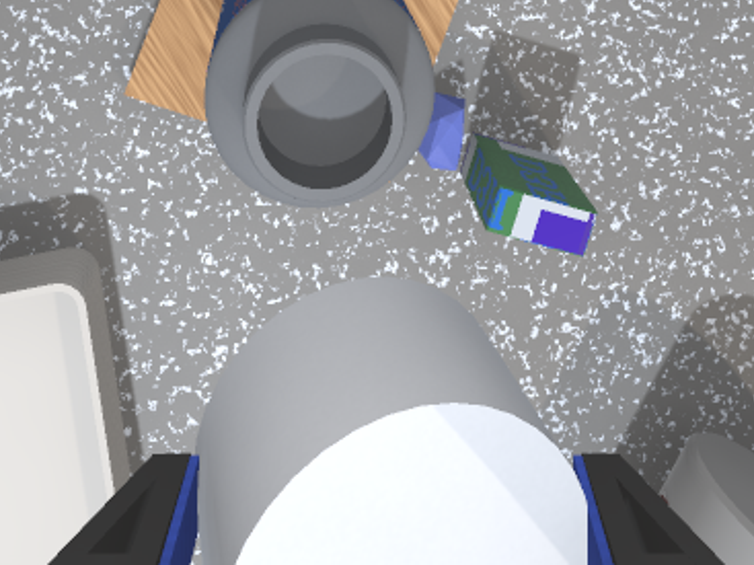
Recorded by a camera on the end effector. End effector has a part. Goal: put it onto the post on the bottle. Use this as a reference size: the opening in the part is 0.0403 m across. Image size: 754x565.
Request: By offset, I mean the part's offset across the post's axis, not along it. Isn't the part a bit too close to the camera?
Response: No

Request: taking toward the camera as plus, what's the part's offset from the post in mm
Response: -7.3 mm

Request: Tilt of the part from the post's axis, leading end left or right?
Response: left

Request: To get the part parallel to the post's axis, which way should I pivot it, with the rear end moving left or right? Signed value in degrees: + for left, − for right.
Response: 10

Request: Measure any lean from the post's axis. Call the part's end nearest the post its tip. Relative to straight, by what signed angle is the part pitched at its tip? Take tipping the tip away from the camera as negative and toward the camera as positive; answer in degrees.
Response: +2°

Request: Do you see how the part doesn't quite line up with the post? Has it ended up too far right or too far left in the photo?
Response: It's ended up too far left.

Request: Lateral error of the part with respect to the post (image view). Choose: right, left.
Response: Left
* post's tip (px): (325, 122)
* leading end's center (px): (355, 435)
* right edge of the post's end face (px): (403, 108)
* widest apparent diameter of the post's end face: 161 px
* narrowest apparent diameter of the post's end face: 153 px
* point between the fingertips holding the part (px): (386, 490)
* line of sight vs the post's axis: 22°
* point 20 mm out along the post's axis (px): (330, 158)
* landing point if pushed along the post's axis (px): (322, 153)
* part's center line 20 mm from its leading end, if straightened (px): (370, 561)
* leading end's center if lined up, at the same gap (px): (360, 380)
